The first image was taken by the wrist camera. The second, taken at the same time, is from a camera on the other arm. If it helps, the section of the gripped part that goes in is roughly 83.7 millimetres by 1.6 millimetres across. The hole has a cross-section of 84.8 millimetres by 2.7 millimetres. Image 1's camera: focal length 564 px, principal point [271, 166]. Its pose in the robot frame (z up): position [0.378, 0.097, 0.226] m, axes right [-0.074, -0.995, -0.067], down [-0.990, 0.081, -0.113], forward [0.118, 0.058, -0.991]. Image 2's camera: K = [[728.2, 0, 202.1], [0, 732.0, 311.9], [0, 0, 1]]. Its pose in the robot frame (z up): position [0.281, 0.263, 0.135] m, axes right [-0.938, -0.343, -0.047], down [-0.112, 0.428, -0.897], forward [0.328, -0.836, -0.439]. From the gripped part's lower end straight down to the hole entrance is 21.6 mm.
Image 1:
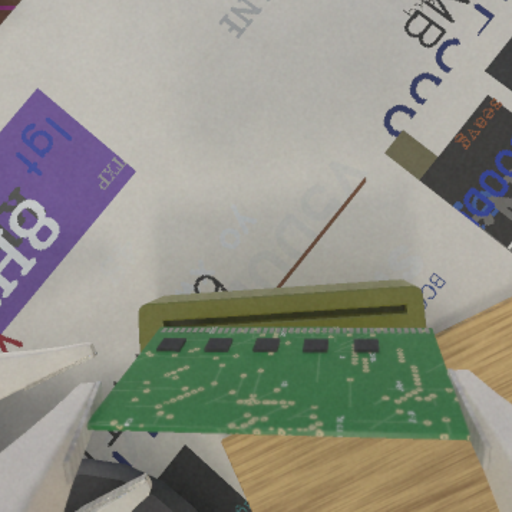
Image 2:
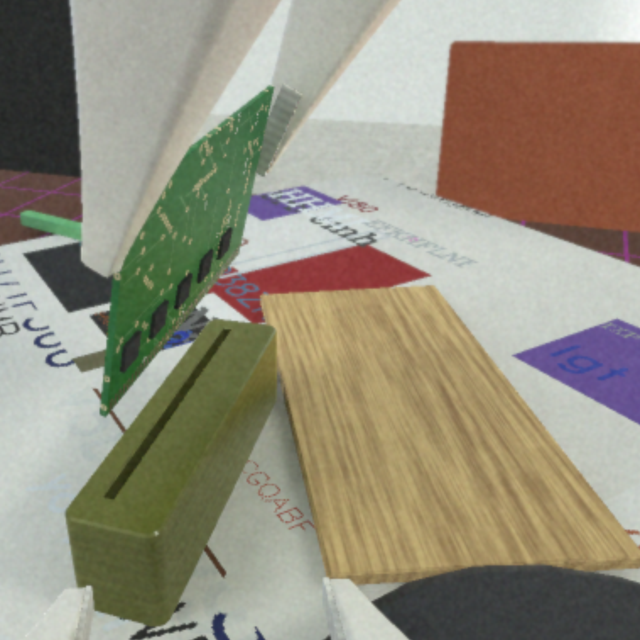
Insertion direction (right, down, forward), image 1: [0.07, 0.11, 0.99]
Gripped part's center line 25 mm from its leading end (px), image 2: [194, 239]
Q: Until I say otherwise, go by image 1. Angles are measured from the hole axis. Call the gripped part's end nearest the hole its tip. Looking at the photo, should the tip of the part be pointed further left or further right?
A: It should be pointed further left.
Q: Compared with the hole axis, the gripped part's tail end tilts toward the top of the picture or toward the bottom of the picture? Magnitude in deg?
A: 14° down
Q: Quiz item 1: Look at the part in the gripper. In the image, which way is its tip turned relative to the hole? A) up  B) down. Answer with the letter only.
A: A
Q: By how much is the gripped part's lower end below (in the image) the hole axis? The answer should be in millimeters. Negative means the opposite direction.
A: +1
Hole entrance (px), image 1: [283, 317]
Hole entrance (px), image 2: [178, 397]
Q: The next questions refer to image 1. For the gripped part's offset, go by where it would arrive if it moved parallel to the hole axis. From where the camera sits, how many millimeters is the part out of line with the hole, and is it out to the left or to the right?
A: 4 mm, to the right
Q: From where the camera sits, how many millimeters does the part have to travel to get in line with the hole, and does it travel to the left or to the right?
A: 4 mm, to the left
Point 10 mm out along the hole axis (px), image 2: [176, 365]
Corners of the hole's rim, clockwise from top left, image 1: [165, 321], [404, 305], [404, 313], [165, 328]
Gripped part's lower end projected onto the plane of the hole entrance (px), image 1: [293, 318]
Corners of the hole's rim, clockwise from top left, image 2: [222, 328], [230, 329], [115, 495], [104, 493]
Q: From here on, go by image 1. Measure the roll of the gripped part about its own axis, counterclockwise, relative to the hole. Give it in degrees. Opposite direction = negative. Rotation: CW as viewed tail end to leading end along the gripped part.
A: -2
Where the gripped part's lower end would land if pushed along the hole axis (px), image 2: [185, 391]
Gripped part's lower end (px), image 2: [180, 321]
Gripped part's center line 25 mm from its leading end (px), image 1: [282, 369]
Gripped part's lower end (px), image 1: [291, 329]
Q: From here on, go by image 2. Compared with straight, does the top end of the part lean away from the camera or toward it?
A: toward
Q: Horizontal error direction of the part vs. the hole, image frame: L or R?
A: R
